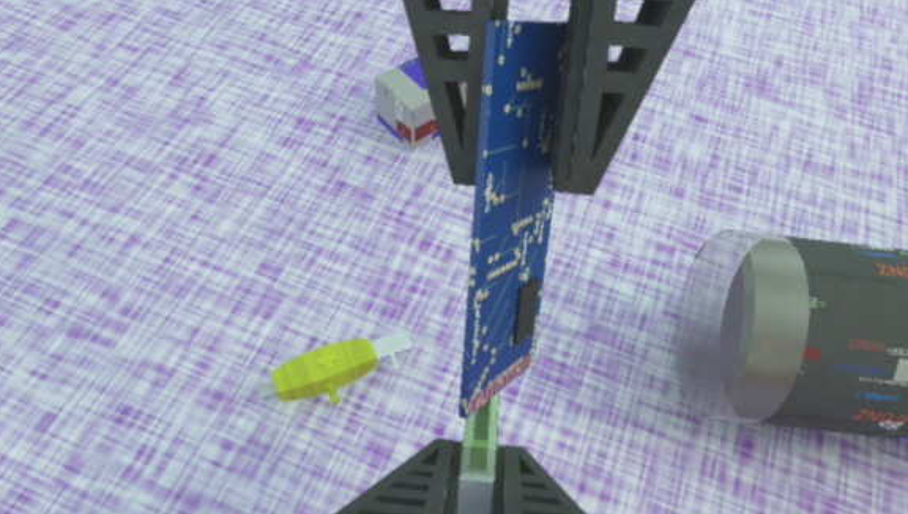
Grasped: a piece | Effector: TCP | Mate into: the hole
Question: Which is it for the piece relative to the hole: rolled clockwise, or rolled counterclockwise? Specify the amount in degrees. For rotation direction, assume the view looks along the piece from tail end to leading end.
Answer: Clockwise, 29°
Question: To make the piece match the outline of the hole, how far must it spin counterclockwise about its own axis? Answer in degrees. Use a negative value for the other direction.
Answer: 29
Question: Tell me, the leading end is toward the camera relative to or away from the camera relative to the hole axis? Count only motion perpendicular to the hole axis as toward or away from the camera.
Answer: Toward
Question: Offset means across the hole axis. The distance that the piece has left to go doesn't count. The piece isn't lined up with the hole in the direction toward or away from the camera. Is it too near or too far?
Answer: Too near
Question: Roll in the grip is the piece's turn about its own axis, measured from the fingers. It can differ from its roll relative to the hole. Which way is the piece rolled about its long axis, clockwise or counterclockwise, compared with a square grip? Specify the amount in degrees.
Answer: Clockwise, 29°
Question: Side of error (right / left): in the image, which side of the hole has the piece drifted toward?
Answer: Right
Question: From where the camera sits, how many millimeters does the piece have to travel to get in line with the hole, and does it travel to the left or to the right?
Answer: 2.9 mm, to the left
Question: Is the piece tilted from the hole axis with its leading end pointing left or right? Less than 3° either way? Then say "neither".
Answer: neither
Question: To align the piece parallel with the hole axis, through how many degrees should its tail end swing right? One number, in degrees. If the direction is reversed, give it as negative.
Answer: 0
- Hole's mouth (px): (483, 401)
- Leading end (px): (498, 389)
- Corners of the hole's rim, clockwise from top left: (480, 368), (492, 369), (487, 440), (473, 439)
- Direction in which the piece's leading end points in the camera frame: [-0.06, 0.89, 0.45]
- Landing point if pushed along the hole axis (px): (495, 418)
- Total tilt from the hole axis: 0°
